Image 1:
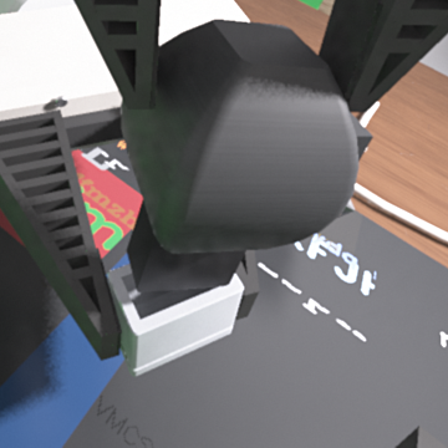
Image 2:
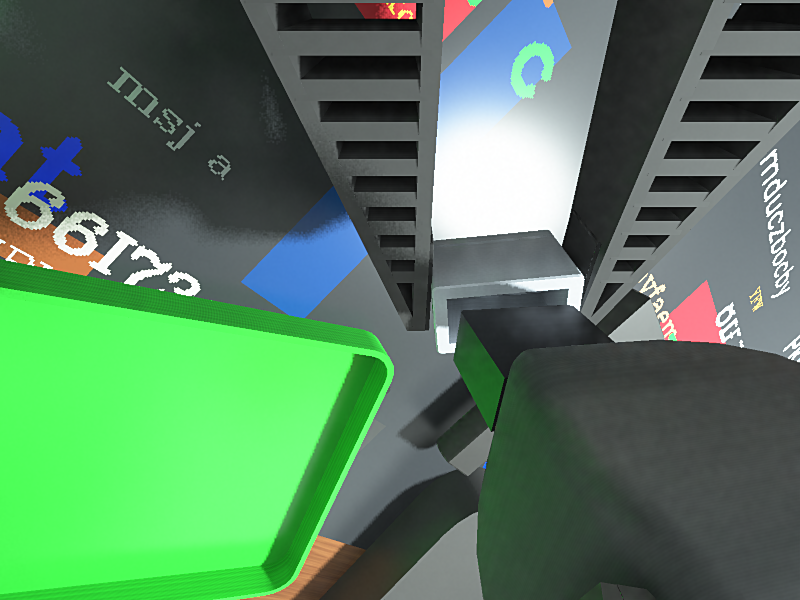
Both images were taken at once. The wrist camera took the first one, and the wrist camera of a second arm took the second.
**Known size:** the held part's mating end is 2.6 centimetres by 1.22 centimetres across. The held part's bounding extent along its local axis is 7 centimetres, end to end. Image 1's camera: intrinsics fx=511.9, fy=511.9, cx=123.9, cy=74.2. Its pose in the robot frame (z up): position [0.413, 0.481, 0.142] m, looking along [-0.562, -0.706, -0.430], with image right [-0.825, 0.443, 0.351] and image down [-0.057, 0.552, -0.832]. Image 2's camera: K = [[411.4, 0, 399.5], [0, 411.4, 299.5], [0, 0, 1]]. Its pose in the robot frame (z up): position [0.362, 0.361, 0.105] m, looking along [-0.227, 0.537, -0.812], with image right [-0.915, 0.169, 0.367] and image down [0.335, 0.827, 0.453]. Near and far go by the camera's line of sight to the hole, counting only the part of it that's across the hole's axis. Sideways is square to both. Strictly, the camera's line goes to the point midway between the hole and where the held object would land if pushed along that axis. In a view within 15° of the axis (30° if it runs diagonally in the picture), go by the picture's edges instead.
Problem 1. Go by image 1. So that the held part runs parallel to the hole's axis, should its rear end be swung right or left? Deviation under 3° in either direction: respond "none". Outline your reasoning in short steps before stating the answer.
Tip at [176, 270]
50 mm back along its center line: [235, 123]
If it were straight, that would be at [193, 137]
The difference has a component of 41.1 px right
At about 4.75 px/mm, that's 41.1 / 4.75 = 8.7 mm
Its rear end leans asin(8.7 / 50) = 10° that way, so its tip points left
Answer: left

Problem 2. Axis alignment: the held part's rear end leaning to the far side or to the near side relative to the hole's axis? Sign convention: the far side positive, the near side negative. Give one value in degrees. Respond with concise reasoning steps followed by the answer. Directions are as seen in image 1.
Tip at [176, 270]
50 mm back along its center line: [235, 123]
If it were straight, that would be at [193, 137]
The difference has a component of 23.9 px to the far side
At about 3.2 px/mm, that's 23.9 / 3.2 = 7.5 mm
Its rear end leans asin(7.5 / 50) = 9° that way, so its tip points to the near side
Answer: 9

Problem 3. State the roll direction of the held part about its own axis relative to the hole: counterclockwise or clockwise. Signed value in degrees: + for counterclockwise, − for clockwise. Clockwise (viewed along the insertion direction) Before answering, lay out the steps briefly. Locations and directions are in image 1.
Across its tip, its midline runs from [132, 272] to [217, 268]
Matched to the hole, that would run from [135, 280] to [213, 261]
So it's rolled about 11° clockwise
Answer: -11

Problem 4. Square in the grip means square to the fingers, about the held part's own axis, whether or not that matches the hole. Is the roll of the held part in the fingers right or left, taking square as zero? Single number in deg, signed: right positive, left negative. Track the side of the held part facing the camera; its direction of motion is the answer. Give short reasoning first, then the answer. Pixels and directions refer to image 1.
Across its tip, its midline runs from [132, 272] to [217, 268]
Square in the fingers, that would run from [131, 263] to [220, 276]
So it's rolled about 13° right
Answer: 13
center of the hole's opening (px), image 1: [174, 280]
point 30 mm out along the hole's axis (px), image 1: [183, 211]
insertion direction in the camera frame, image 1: [-0.01, 0.79, 0.61]
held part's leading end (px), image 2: [510, 330]
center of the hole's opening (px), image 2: [506, 317]
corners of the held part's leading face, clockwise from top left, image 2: [461, 310], [567, 304], [554, 347], [454, 355]
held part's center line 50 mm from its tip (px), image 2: [700, 565]
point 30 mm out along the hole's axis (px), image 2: [543, 420]
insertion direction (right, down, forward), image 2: [0.01, -0.55, 0.84]
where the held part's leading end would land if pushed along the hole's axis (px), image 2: [506, 317]
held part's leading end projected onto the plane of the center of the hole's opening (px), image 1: [174, 280]

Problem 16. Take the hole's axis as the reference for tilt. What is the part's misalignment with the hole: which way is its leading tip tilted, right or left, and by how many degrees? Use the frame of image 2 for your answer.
Left, 13 degrees

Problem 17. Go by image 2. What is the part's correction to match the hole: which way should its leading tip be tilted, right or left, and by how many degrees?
Right, 13 degrees
